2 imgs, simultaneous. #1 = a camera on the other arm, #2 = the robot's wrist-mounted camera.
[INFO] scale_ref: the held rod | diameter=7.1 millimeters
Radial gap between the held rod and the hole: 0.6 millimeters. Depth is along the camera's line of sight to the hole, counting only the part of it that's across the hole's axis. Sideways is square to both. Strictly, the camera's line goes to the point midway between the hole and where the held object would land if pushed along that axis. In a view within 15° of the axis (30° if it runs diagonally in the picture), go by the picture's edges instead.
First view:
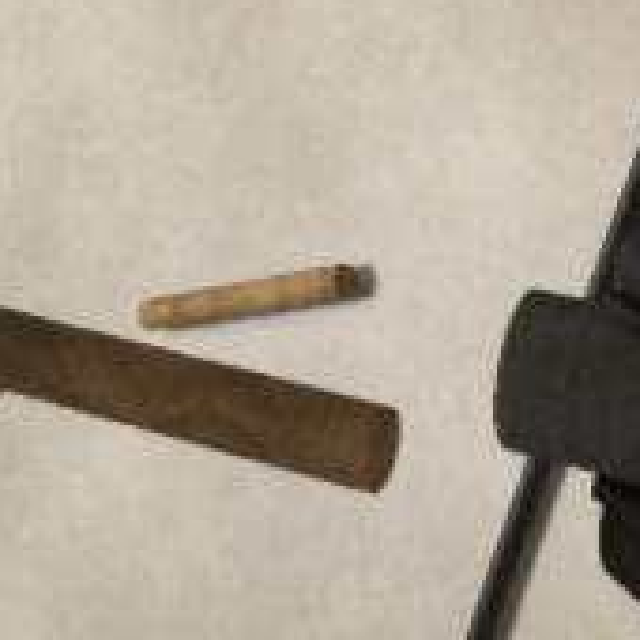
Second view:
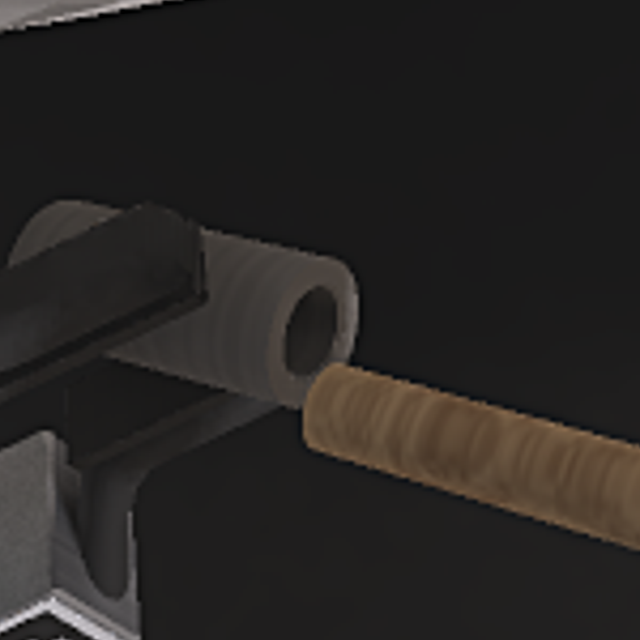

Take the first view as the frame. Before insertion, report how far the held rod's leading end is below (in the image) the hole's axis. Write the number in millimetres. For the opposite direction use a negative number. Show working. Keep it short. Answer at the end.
Tip at (383, 450), hole at (522, 368)
Gap along the axis ≈ 9.4 mm
Pushed straight in, it lands at (485, 477)
Its miss has a component of 115.1 px down in the image
Scale that way ≈ 12.7 px/mm
Offset = 115.1 / 12.7 = 9.1 mm
Final answer: +9.1
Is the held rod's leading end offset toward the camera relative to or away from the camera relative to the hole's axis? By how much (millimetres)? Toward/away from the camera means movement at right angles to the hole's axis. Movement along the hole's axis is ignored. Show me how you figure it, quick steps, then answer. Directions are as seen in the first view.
The first view: tip at (383, 450), hole at (522, 368)
The second view: tip at (328, 406), hole at (314, 332)
Let g be the gap along the axis, d the offset away from the first view's camera, and s the offset downward in the first view
s ≈ 9.1 mm
In the first view it looks 10.3 mm out along the axis: 0.95 g - 0.31 d + 0.01 s = 10.3
In the second view it looks 5.5 mm across the axis (down is positive): -0.99 d + 0.15 s = 5.5
Solving: g = 9.4 mm, d = -4.2 mm
Final answer: Toward, 4.2 mm
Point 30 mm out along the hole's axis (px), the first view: (228, 299)
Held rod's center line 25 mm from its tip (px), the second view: (579, 480)
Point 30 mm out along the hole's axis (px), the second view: (593, 403)
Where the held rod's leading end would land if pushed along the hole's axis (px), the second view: (243, 383)
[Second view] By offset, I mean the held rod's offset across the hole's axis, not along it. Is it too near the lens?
Yes
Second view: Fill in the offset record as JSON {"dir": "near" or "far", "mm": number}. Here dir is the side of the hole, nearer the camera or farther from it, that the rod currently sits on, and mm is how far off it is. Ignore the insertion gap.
{"dir": "near", "mm": 8.2}
